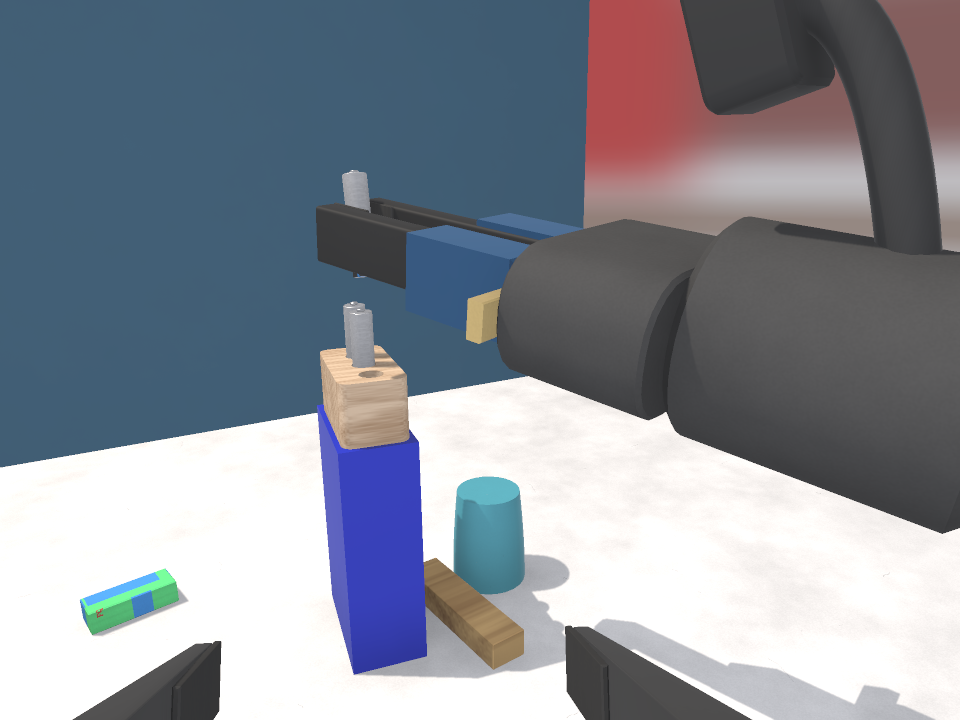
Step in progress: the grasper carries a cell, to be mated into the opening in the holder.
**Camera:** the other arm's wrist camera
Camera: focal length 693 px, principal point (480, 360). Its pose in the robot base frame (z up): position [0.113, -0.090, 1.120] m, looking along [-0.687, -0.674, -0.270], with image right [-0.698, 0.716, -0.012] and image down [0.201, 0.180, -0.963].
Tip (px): (365, 276)
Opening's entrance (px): (371, 374)
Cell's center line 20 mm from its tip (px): (360, 230)
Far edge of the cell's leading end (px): (365, 277)
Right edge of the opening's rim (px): (383, 373)
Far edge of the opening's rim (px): (370, 370)
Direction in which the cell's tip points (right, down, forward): [0.09, 0.99, 0.11]
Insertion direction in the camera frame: [0.01, 0.96, 0.27]
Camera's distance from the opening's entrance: 31.8 cm
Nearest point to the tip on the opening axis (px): (365, 276)
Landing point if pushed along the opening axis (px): (371, 374)
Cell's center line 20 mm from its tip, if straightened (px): (362, 230)
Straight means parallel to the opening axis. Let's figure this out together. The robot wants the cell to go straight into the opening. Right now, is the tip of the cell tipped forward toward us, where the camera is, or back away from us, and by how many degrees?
Forward toward us, 10 degrees.
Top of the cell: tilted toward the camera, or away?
Away
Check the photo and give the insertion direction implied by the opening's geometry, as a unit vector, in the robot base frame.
[0.00, 0.00, -1.00]
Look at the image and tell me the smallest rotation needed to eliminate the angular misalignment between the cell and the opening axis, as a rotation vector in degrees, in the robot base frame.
[-10, 3, 0]
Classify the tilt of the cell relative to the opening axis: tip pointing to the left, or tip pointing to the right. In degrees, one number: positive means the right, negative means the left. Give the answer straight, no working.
3
